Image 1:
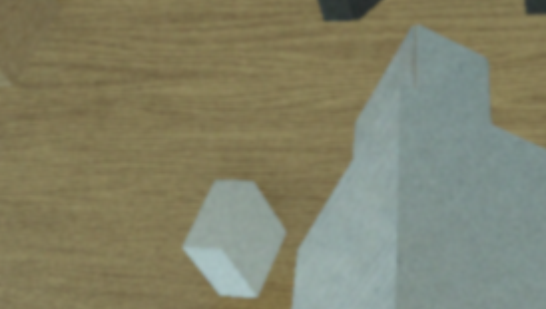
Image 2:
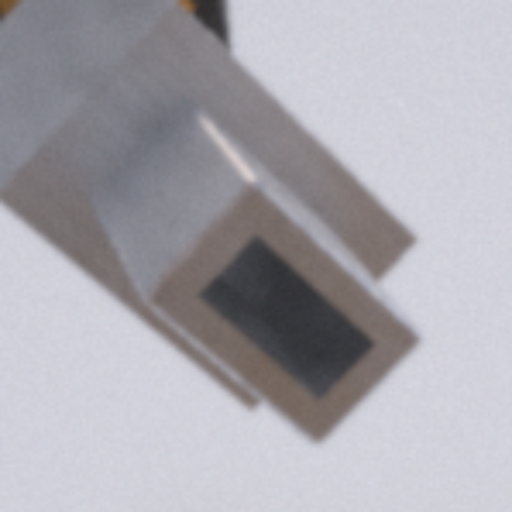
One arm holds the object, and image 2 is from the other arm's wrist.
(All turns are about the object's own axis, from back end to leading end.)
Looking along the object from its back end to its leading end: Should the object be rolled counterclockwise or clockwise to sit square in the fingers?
counterclockwise
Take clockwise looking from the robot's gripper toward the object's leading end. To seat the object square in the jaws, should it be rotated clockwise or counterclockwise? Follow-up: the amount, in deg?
28° counterclockwise
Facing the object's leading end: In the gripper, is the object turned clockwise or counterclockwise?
counterclockwise
